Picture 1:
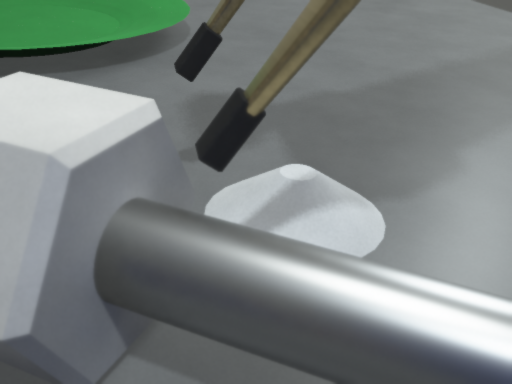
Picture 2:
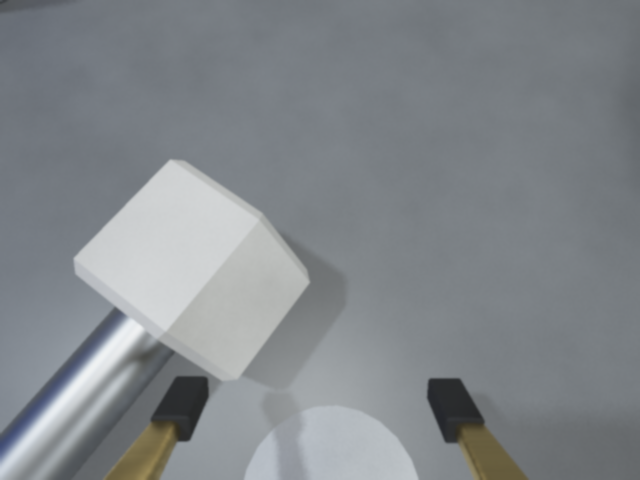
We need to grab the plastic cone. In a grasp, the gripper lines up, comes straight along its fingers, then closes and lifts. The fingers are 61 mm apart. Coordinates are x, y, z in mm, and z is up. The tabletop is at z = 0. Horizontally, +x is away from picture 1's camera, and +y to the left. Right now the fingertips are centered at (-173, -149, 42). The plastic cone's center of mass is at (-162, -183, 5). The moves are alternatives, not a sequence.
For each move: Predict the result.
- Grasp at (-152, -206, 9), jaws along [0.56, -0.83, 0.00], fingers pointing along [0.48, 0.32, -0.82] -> A finger hits the plastic cone on the way in.
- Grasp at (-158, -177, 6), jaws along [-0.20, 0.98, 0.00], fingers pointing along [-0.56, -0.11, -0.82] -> It slips out of the fingers as they lift.
